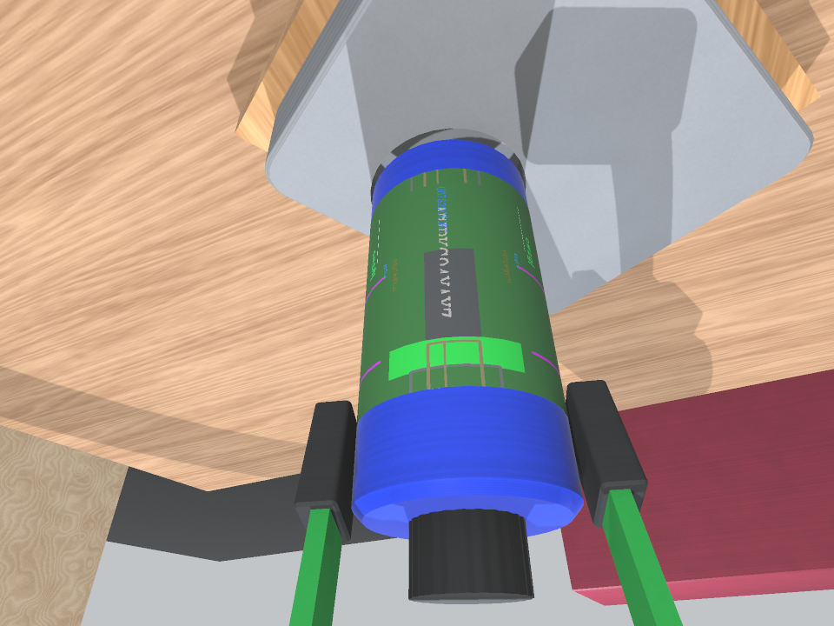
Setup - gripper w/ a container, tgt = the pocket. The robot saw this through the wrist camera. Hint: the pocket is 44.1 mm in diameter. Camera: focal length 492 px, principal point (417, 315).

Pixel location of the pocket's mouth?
(448, 196)
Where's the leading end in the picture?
(448, 199)
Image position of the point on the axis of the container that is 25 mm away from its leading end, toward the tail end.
(452, 268)
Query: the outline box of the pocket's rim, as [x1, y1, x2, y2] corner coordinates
[370, 128, 525, 249]
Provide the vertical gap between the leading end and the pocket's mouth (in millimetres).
3.1 mm
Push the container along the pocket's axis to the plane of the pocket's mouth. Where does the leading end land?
(447, 191)
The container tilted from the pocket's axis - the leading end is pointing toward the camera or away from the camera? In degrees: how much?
0°
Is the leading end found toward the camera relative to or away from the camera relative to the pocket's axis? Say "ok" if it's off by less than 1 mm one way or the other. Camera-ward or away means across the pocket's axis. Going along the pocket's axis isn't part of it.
toward
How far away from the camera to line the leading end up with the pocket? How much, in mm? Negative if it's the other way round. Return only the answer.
1.7
